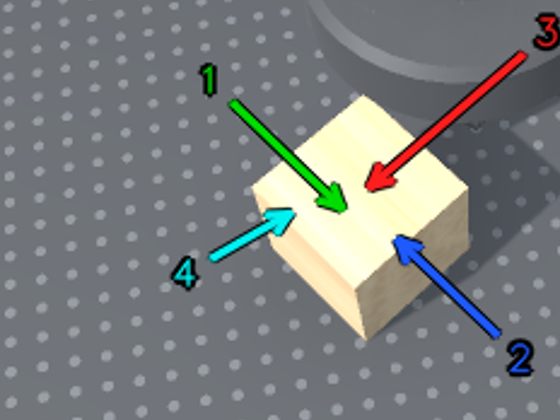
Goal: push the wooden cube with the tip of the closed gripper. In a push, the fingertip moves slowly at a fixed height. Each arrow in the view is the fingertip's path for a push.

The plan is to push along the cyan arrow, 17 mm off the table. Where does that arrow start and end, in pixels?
From (213, 257) to (289, 213)

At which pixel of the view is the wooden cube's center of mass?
(365, 218)

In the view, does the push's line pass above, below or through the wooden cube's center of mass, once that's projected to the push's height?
Above it

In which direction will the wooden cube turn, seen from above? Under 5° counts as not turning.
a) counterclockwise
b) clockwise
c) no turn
b
